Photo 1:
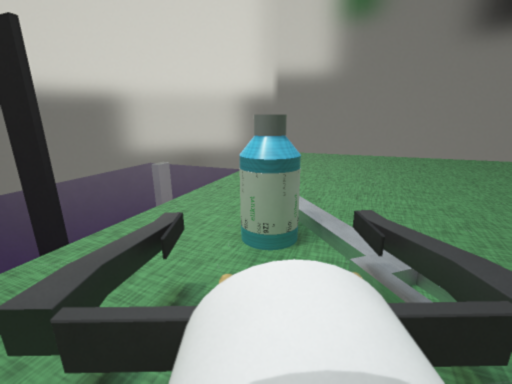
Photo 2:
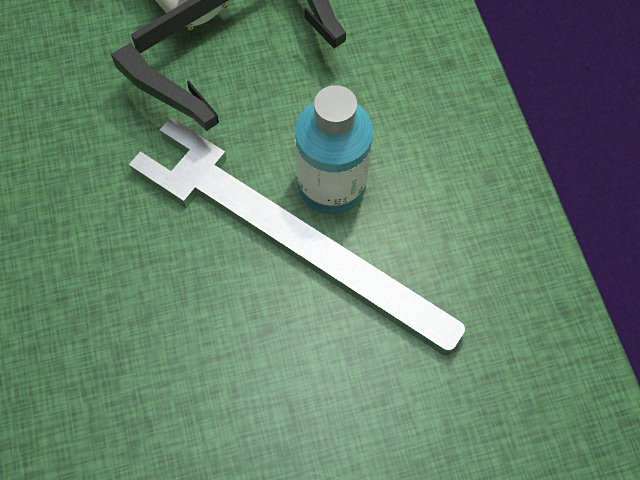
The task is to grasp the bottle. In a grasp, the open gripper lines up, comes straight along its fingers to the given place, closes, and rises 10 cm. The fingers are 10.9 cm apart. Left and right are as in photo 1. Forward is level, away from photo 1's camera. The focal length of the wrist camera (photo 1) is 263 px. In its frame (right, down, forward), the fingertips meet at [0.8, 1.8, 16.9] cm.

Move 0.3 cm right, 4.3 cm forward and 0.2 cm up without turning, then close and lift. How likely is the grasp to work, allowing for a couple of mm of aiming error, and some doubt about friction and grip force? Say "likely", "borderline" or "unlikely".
unlikely

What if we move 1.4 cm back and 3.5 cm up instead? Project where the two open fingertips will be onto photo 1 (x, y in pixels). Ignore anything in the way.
[172, 172] and [367, 170]

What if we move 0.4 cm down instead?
[184, 226] and [352, 224]

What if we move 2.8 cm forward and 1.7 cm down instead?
[195, 227] and [338, 226]

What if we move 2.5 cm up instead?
[180, 183] and [356, 181]

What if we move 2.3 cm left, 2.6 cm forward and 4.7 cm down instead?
[168, 264] and [307, 262]

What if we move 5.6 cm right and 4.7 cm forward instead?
[267, 198] and [400, 196]

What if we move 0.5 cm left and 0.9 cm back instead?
[172, 226] and [350, 224]

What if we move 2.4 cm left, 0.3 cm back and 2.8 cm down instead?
[150, 261] and [314, 259]
